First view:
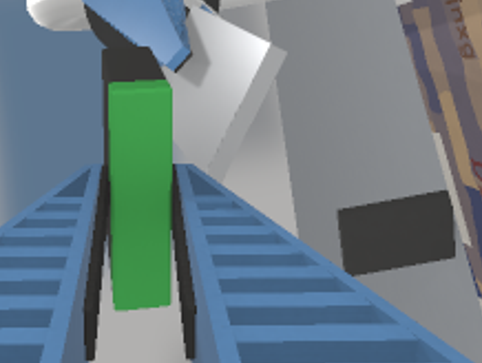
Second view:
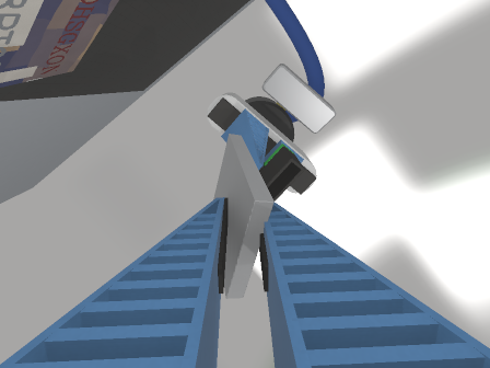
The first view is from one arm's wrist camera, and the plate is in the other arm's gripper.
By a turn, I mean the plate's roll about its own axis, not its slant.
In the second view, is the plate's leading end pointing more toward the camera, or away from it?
Away

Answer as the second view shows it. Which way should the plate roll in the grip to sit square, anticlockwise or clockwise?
Anticlockwise
